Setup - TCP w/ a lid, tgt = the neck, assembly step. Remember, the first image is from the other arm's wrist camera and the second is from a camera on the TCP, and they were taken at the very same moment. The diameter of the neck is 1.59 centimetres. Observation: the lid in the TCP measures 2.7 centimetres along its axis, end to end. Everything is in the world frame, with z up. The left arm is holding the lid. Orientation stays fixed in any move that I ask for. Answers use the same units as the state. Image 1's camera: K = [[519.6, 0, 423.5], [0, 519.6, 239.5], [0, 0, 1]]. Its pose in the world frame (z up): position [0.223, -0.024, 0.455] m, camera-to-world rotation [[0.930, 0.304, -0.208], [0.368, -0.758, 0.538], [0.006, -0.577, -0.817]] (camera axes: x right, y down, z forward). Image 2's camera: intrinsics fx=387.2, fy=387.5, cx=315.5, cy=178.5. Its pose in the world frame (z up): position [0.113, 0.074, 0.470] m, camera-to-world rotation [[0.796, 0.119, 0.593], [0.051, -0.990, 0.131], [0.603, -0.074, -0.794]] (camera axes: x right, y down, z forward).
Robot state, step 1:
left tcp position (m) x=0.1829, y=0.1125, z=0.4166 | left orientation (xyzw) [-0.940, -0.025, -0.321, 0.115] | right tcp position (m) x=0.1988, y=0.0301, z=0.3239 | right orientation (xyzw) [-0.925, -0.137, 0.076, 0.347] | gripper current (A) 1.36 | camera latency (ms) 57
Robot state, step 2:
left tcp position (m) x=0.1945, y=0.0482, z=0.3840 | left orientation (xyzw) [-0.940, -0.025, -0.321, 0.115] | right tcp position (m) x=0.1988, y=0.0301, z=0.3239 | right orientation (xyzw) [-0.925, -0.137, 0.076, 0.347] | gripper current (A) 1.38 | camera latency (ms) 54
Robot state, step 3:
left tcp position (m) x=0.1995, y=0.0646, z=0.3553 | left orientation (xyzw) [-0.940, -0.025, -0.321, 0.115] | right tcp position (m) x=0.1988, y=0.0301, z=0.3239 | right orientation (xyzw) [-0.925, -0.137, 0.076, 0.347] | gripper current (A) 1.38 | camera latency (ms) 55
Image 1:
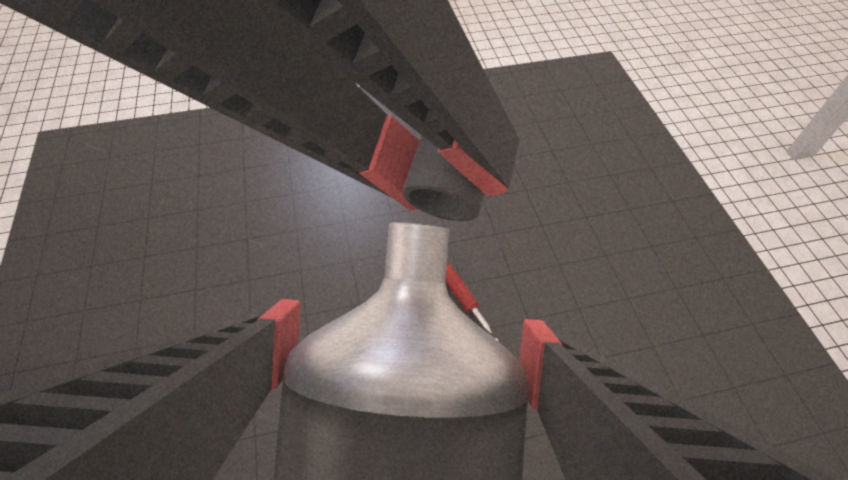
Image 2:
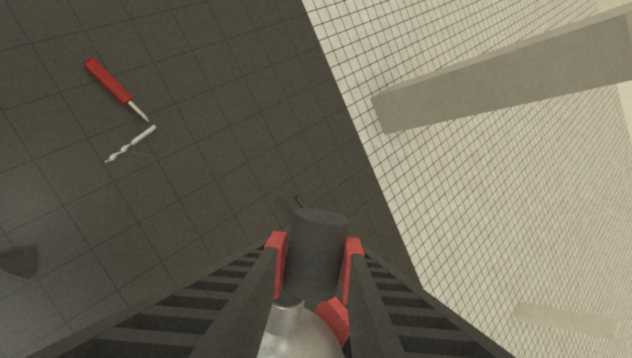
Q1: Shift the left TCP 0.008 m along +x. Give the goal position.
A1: x=0.2075, y=0.0646, z=0.3553
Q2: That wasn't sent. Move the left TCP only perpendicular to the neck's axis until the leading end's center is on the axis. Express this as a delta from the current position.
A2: x=-0.0059, y=0.0020, z=-0.0056
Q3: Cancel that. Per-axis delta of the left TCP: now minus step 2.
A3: x=0.0050, y=0.0164, z=-0.0287
